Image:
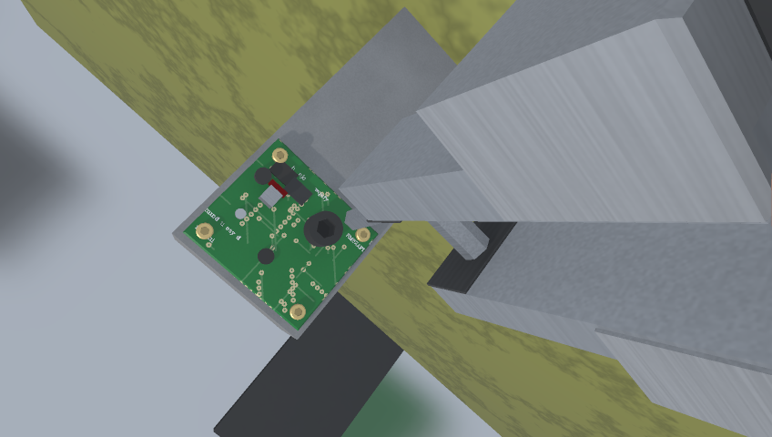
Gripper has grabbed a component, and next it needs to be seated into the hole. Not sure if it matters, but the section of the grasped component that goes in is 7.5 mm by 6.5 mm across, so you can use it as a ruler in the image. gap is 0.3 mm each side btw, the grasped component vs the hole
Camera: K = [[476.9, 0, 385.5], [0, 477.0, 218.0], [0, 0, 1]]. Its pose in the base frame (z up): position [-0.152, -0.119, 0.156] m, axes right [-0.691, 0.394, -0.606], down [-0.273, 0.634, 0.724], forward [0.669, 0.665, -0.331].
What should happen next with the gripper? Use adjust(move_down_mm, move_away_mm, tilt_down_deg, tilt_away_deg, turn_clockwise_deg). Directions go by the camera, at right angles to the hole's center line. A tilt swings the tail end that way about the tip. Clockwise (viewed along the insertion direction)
adjust(-0.1, 0.1, 0, 0, 0)
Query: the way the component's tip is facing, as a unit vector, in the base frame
[0.85, 0.53, 0.00]
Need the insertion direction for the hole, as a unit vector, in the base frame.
[0.85, 0.53, 0.00]
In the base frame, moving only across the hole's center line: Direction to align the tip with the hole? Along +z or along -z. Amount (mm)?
0 mm
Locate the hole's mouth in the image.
(326, 228)
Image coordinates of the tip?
(354, 219)
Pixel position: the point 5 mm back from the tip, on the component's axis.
(359, 217)
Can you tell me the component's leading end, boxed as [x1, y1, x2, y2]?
[345, 210, 362, 228]
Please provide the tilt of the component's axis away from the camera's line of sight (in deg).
20°
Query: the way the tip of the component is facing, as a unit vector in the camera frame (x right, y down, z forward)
[-0.38, 0.10, 0.92]
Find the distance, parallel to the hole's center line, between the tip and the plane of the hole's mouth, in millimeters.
35 mm
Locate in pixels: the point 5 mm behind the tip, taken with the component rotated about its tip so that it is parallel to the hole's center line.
(359, 217)
